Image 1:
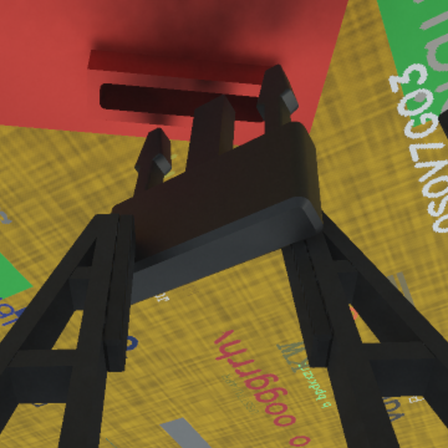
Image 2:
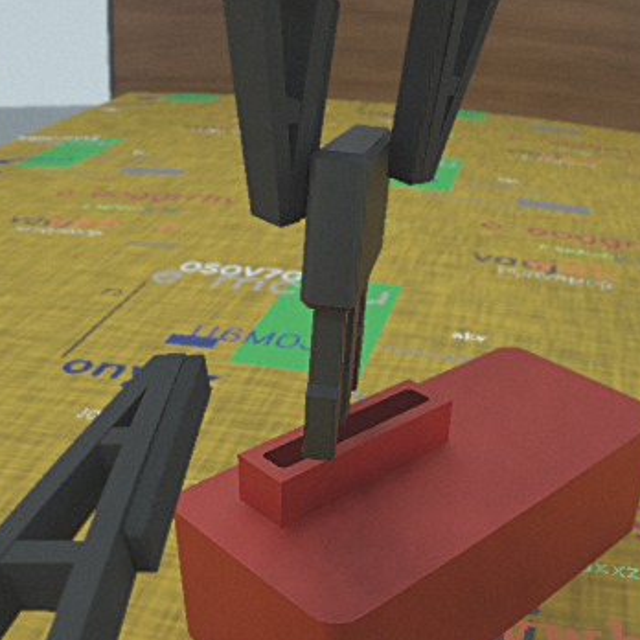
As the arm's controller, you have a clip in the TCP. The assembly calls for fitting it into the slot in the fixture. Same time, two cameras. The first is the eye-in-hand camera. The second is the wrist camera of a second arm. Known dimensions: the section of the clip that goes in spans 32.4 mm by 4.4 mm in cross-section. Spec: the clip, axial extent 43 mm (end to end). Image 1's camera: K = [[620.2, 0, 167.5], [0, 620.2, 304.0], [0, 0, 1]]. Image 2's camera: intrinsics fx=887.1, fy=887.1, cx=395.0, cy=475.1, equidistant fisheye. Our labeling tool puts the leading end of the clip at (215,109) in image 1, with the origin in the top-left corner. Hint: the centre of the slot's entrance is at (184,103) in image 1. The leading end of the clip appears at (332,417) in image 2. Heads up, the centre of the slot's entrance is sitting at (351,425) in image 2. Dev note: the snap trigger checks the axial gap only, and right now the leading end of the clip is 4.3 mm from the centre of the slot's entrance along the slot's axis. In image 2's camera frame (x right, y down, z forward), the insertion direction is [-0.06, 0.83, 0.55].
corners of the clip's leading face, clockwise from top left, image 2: (332,381), (358,384), (332,462), (301,457)
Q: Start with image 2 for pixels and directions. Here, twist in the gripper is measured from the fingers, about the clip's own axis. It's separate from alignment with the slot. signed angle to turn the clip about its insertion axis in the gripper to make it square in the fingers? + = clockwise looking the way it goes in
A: +31°
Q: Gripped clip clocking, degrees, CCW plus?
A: +31°
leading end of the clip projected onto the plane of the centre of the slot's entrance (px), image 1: (214,98)
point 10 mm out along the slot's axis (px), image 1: (185,130)
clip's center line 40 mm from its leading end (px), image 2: (356,159)
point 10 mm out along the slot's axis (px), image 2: (353,370)
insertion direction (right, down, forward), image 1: [0.00, -0.72, 0.69]
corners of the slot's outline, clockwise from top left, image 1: (99,82), (270,98), (265,123), (99,108)
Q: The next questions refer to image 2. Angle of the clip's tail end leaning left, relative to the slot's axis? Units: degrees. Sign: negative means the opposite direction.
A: -3
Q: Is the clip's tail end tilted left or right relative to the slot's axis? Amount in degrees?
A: right, 3°
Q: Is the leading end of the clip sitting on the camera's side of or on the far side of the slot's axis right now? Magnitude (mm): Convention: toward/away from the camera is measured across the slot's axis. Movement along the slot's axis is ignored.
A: camera's side, 5.1 mm
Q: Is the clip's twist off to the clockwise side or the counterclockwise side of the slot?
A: counterclockwise
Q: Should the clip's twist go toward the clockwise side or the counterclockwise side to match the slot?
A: clockwise
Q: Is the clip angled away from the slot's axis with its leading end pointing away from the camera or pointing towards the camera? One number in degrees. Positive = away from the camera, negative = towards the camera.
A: -5
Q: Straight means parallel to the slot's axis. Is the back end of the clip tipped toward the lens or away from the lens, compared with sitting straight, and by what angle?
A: Away from the lens, 5°
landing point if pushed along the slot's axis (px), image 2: (332,441)
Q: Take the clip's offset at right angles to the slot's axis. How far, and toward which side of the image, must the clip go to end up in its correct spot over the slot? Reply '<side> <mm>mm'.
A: right 3.0mm
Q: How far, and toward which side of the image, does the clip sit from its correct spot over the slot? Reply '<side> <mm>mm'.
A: left 3.0mm
